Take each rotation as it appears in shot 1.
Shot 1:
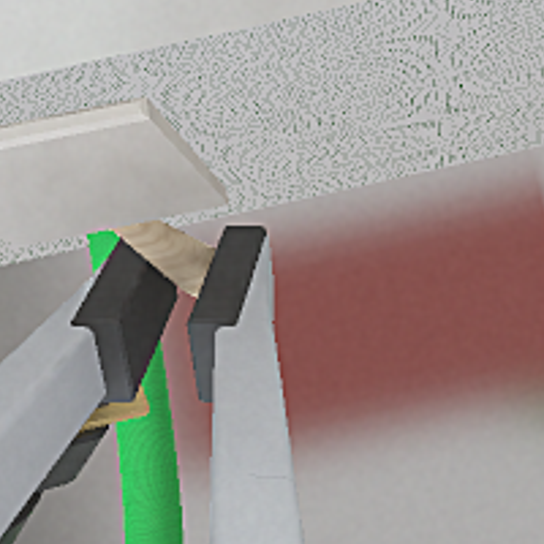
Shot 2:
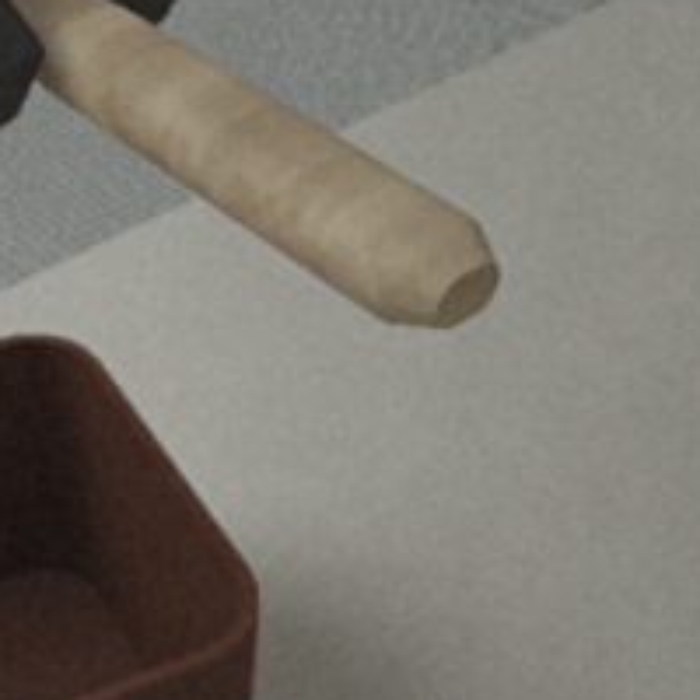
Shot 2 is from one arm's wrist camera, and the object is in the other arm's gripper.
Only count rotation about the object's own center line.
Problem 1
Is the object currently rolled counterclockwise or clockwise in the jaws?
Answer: Counterclockwise

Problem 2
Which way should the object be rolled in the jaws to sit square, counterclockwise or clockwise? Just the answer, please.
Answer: Clockwise
